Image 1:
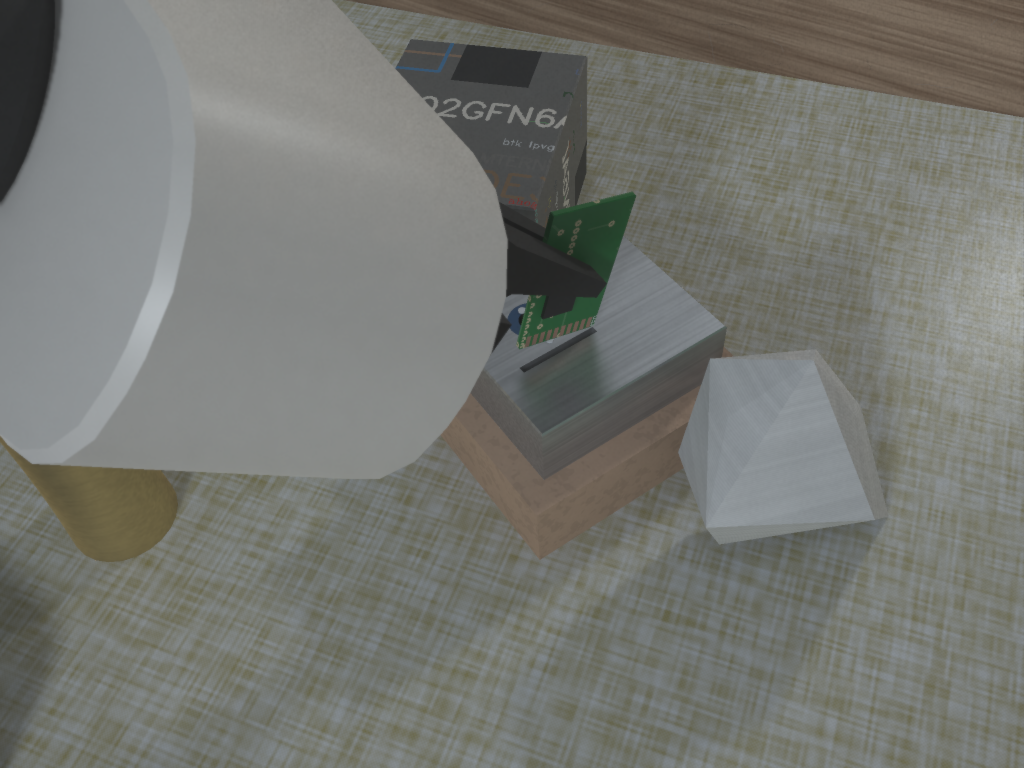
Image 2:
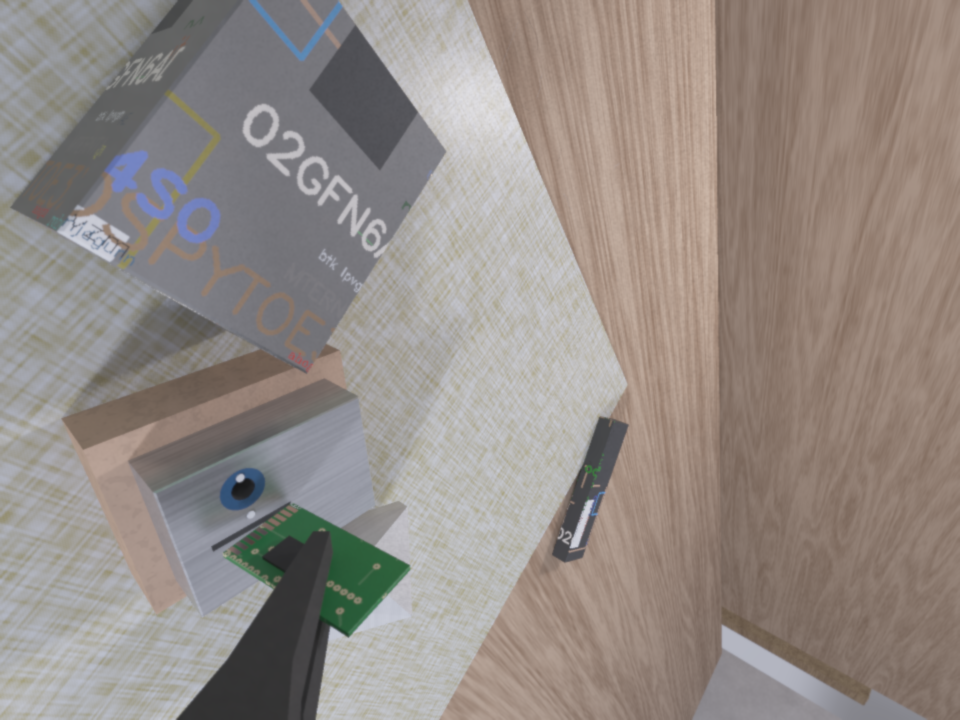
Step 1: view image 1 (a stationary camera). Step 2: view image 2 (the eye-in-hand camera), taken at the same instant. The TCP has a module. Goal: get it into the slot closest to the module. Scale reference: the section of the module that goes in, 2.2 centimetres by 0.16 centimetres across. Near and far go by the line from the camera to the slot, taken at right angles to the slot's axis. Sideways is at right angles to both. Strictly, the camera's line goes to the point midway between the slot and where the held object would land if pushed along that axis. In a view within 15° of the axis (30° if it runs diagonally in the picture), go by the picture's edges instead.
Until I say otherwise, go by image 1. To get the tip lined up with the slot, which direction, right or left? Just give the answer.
Right

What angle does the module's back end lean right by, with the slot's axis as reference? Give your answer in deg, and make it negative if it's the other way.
13

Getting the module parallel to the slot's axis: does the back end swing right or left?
Left

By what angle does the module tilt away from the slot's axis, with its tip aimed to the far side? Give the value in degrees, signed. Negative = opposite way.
-3

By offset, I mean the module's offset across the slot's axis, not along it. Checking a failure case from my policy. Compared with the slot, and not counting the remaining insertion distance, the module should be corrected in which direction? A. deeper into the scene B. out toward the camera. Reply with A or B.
B

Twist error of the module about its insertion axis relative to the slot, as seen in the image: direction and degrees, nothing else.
clockwise 3°

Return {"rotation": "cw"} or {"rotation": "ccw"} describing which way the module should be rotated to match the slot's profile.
{"rotation": "ccw"}
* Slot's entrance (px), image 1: [558, 349]
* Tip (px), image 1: [555, 335]
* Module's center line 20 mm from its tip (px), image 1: [572, 275]
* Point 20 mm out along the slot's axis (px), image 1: [557, 293]
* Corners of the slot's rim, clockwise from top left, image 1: [519, 367], [592, 326], [597, 331], [523, 372]
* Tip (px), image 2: [259, 527]
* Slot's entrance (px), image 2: [253, 525]
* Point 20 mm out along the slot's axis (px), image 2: [291, 563]
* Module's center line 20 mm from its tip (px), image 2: [314, 560]
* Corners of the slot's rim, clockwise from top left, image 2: [211, 546], [290, 500], [292, 506], [213, 551]
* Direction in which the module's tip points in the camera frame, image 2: [-0.86, -0.26, 0.43]
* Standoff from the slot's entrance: 4 mm
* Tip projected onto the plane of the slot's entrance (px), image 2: [252, 521]
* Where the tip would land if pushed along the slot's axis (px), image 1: [555, 345]

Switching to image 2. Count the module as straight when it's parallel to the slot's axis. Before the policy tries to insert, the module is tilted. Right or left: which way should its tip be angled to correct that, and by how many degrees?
Right, 10 degrees

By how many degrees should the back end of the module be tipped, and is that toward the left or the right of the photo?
10°, toward the left.
